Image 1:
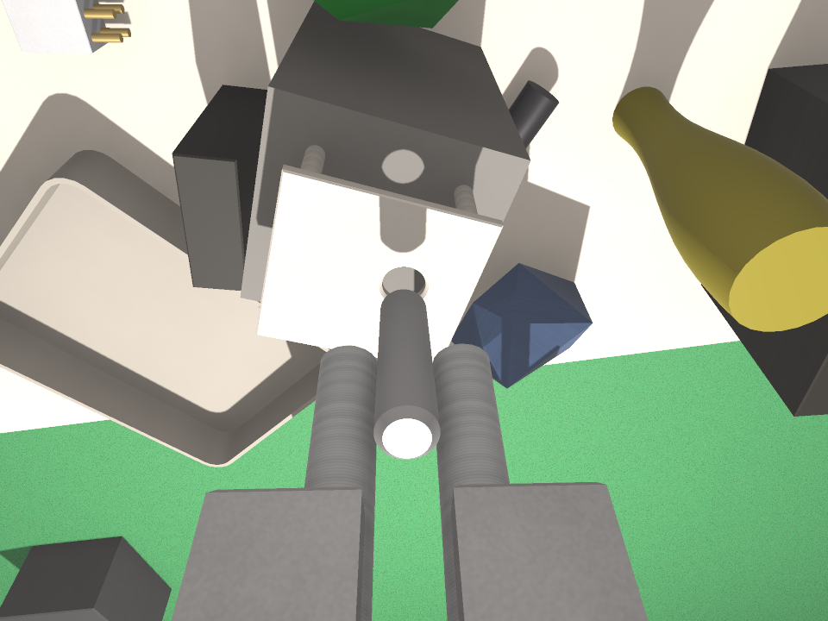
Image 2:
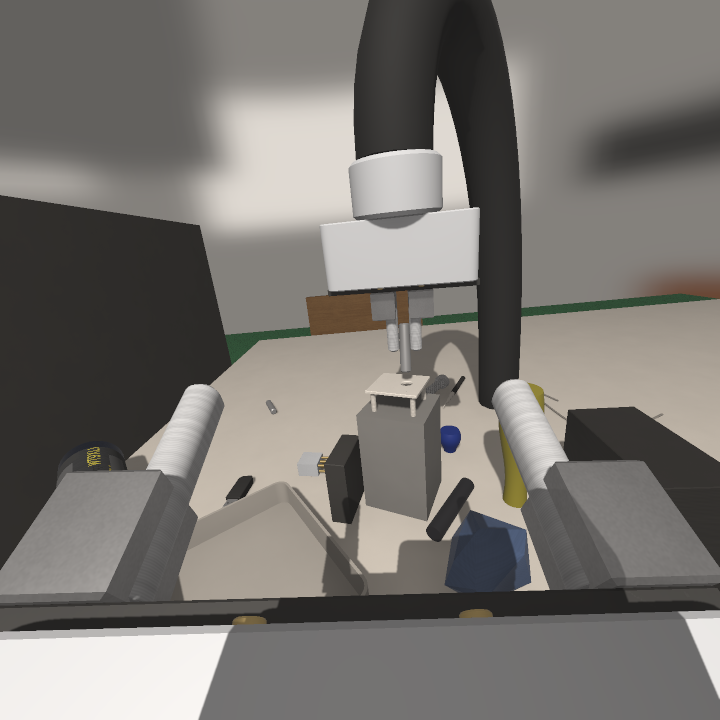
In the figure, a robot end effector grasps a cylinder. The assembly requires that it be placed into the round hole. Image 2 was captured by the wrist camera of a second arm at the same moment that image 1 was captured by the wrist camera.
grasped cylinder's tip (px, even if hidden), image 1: (403, 307)
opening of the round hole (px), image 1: (403, 286)
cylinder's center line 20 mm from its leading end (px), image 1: (404, 351)
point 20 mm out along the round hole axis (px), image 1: (404, 341)
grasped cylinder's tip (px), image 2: (405, 372)
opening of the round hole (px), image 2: (406, 383)
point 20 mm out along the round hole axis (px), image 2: (405, 363)
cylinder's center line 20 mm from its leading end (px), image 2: (405, 351)
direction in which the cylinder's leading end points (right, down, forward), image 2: [0.05, 0.99, 0.09]
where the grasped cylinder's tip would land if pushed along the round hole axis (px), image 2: (406, 382)
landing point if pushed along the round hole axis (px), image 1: (402, 279)
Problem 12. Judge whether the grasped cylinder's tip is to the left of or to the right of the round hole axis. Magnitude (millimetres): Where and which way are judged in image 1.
0.2 mm left
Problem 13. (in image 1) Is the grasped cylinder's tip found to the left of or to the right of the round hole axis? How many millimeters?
0.2 mm left
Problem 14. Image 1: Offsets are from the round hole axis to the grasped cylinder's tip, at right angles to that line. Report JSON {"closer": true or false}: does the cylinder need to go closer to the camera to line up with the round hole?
{"closer": false}
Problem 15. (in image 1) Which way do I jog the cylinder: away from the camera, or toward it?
away
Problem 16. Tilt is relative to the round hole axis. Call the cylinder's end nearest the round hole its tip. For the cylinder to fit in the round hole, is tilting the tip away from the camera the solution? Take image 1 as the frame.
No
